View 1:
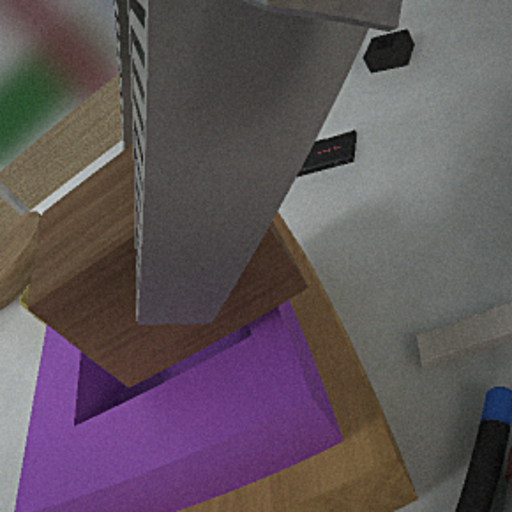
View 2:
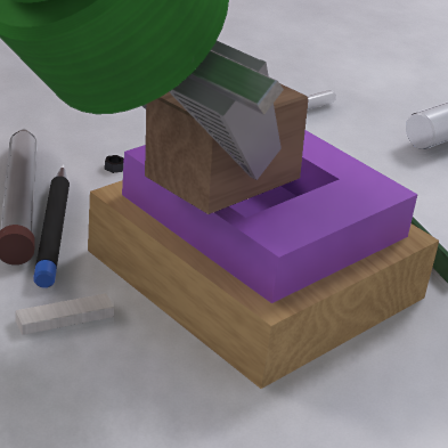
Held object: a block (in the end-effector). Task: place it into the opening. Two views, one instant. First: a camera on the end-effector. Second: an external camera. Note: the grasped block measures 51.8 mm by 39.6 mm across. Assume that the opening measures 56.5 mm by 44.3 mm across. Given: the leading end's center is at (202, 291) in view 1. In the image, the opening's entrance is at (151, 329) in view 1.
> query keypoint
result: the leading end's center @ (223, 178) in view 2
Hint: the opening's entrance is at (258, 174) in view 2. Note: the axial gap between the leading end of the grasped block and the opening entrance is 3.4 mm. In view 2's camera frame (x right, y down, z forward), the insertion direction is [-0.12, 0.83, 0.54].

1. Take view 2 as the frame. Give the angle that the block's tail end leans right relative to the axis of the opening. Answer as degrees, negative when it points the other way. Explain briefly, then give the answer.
Leading end at (223, 178)
10 mm back along its center line: (224, 157)
If it were straight, that would be at (225, 158)
The difference has a component of 1.2 px left
At about 2.42 px/mm, that's 1.2 / 2.42 = 0.5 mm
Its tail end leans asin(0.5 / 10) = 3° that way, so its leading end points right
So: -3
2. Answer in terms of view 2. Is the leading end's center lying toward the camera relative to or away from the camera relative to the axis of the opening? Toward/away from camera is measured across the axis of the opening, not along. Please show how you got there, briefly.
View 2: leading end at (223, 178), opening at (258, 174)
View 1: leading end at (202, 291), opening at (151, 329)
Let g be the gap along the axis, d the offset away from view 2's camera, and s the offset to the right in view 2
s ≈ -14.6 mm
In view 2 it looks -3.7 mm out along the axis: 0.87 g + 0.5 d + 0.01 s = -3.7
In view 1 it looks -17.0 mm across the axis (down is positive): 0.96 d + 0.29 s = -17.0
Solving: g = 3.6 mm, d = -13.3 mm
So: toward
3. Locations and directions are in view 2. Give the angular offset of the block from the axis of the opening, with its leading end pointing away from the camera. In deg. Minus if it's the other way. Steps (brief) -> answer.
If it were straight, the block would be seen about 60° from end-on
It's seen about 62° from end-on
Its tail end leans 62 - 60 = 2° away from the camera, so its leading end points toward the camera
So: -2
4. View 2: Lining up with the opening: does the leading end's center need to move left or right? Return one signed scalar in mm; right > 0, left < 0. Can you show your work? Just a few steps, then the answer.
Leading end at (223, 178), opening at (258, 174)
Gap along the axis ≈ 3.4 mm
Pushed straight in, it lands at (222, 185)
Its miss has a component of 34.3 px left
Scale that way ≈ 2.35 px/mm
Offset = 34.3 / 2.35 = 14.6 mm
So: 14.6
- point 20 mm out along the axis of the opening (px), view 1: (107, 286)
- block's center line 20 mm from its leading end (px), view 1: (160, 244)
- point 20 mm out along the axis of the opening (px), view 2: (263, 133)
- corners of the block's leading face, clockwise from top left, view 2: (147, 178), (236, 147), (296, 179), (208, 214)
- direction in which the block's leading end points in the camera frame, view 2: [-0.07, 0.86, 0.50]
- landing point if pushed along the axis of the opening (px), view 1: (209, 298)
